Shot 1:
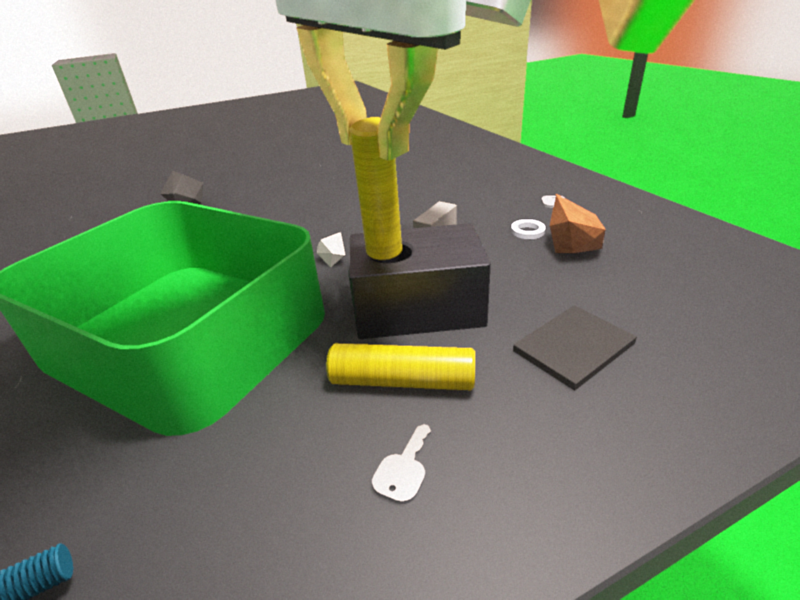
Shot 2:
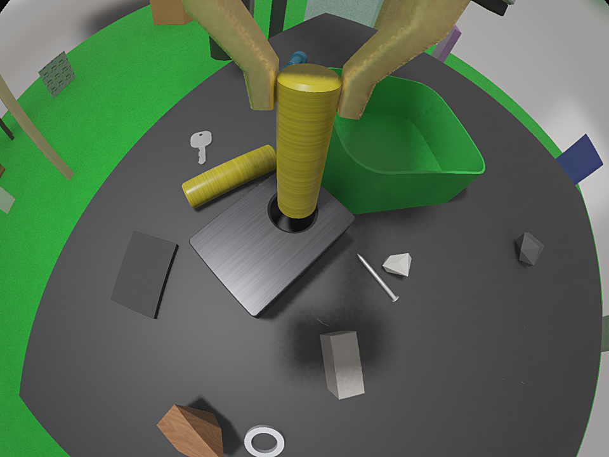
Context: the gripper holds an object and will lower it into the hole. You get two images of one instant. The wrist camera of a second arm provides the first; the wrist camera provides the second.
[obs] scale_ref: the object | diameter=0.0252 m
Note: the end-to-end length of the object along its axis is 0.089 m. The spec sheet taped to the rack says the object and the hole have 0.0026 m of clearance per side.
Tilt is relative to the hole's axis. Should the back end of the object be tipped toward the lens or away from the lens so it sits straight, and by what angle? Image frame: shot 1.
Away from the lens, 7°
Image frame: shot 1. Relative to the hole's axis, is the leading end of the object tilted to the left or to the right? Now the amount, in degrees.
0°
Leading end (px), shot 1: (384, 250)
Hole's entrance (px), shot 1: (390, 251)
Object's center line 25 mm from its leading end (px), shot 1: (380, 220)
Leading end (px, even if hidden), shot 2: (296, 203)
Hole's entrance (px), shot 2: (293, 209)
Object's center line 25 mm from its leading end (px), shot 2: (299, 178)
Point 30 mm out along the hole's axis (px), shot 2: (299, 184)
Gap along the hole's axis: 1.4 mm
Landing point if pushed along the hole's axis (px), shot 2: (296, 204)
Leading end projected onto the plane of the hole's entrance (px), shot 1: (384, 252)
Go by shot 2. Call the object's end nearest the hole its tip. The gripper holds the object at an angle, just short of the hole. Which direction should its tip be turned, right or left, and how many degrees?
Left, 5 degrees
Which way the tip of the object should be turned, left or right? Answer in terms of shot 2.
It should be turned to the left.
